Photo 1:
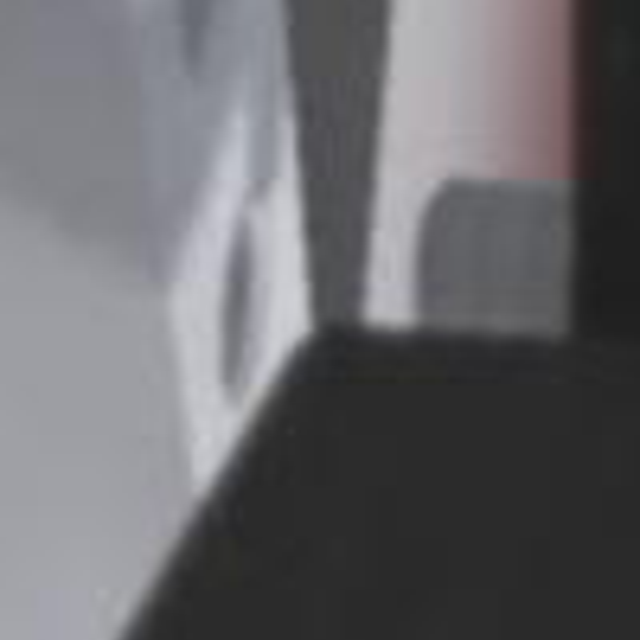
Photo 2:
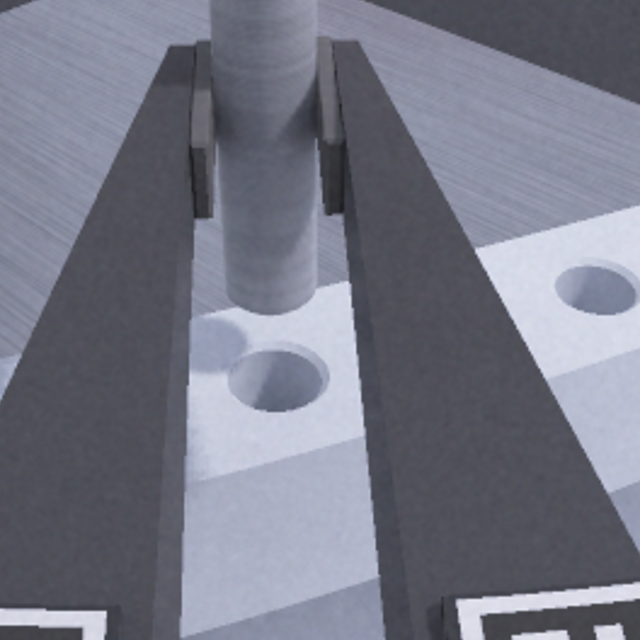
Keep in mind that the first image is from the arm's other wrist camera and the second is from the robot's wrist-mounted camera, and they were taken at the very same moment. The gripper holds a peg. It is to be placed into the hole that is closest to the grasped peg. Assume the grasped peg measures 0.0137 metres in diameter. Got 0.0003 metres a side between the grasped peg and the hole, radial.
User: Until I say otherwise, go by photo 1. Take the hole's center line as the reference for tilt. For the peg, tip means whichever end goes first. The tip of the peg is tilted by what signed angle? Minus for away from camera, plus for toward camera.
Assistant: -4°
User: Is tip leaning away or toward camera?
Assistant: away
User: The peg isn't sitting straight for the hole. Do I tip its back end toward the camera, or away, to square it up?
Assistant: Away
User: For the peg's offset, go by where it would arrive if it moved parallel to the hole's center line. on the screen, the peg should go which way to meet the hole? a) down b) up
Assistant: a
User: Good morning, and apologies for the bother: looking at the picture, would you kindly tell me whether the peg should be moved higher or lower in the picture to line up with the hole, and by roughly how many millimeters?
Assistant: Lower, by 3.0 mm
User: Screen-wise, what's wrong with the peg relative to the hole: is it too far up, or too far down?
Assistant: It's too far up on the screen.
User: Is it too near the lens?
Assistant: No
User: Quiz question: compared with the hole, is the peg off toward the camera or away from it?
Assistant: Away from it
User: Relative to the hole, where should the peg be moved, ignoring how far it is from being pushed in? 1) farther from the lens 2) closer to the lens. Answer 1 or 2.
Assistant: 2
